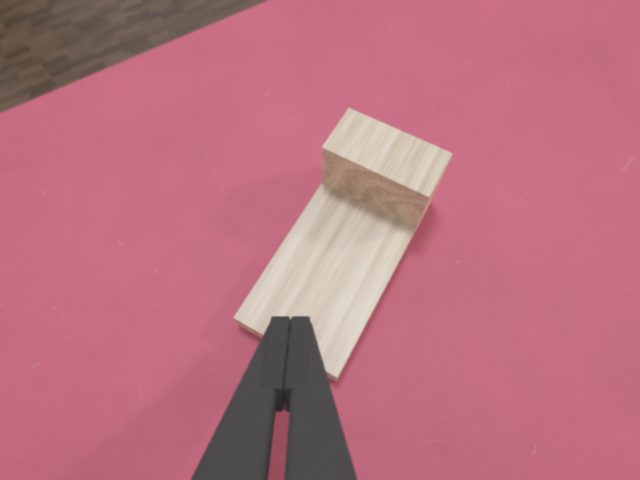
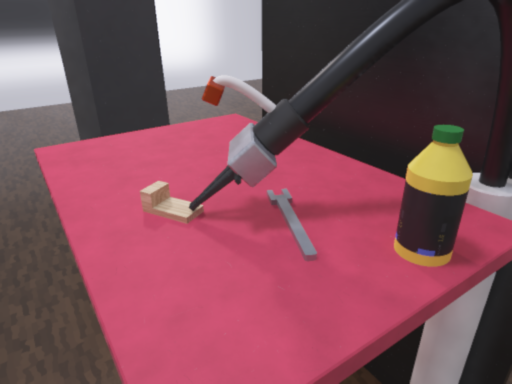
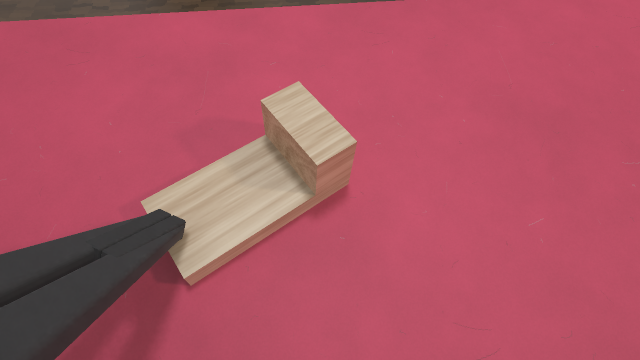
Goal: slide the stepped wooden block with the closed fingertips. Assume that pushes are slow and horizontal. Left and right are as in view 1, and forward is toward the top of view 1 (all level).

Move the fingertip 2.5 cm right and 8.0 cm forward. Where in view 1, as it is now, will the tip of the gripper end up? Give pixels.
(353, 140)

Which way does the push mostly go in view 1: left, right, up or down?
up

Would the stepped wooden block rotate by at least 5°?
Yes

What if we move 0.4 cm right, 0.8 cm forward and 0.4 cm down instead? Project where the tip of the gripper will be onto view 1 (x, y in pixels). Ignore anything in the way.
(303, 308)

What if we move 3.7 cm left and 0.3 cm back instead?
(184, 334)
